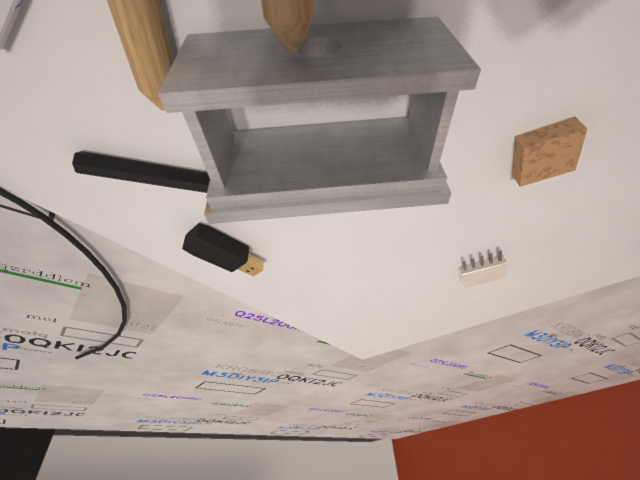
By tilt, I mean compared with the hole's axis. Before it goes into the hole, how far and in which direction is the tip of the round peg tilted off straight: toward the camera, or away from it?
5.3° toward the camera
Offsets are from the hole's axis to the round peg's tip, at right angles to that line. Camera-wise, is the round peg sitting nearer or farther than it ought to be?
nearer
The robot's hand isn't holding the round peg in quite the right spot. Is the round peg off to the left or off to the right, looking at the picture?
It's off to the left.
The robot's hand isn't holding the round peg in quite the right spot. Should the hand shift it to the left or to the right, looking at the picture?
It should shift it to the right.
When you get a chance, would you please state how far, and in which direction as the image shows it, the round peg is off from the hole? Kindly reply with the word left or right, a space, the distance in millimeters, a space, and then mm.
left 6.1 mm
